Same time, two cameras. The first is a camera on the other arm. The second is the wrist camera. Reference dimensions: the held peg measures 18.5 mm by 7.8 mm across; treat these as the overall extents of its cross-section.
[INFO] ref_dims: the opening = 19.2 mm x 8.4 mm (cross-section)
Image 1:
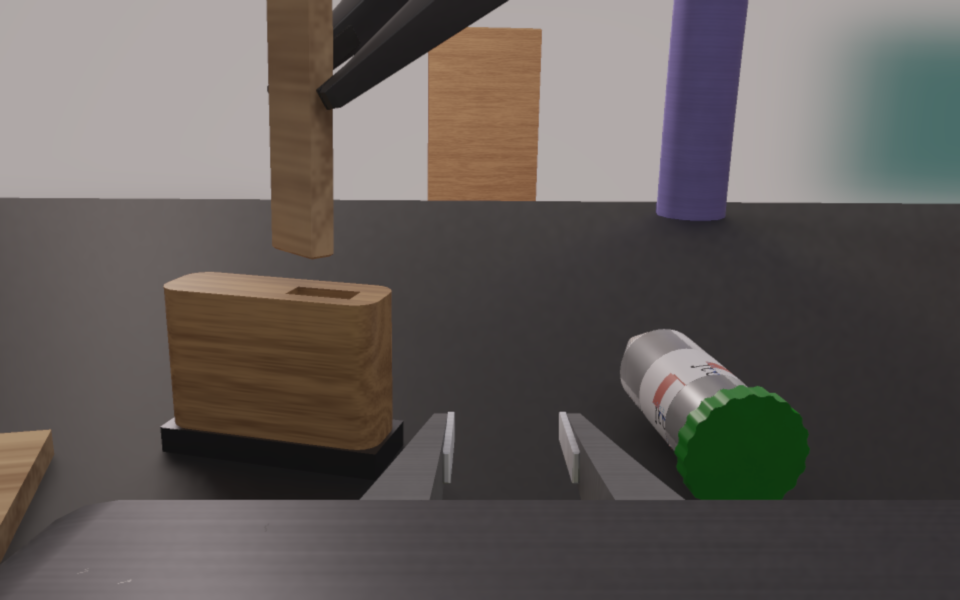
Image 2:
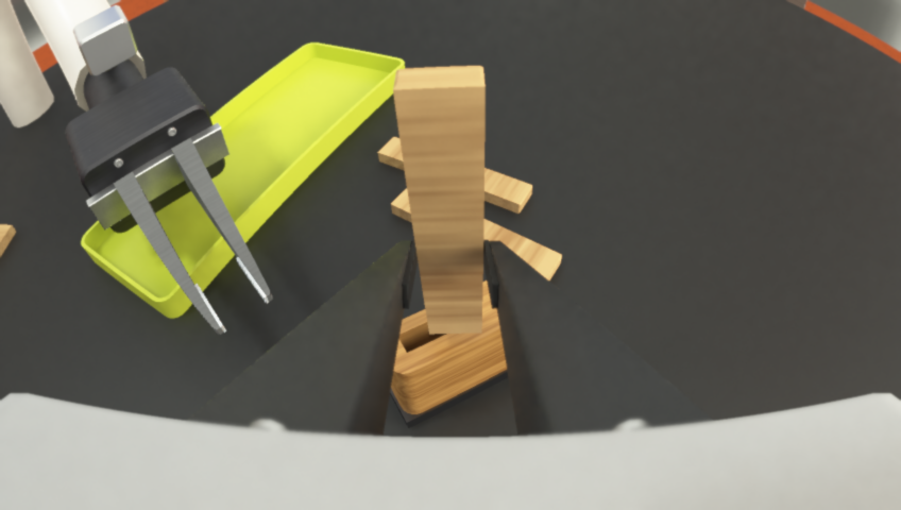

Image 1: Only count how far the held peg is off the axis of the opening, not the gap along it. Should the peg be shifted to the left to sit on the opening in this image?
No
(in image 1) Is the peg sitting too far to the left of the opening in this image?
Yes
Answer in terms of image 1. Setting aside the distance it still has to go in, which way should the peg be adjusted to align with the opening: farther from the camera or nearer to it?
Nearer
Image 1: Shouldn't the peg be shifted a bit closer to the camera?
Yes
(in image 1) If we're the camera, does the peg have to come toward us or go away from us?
toward us
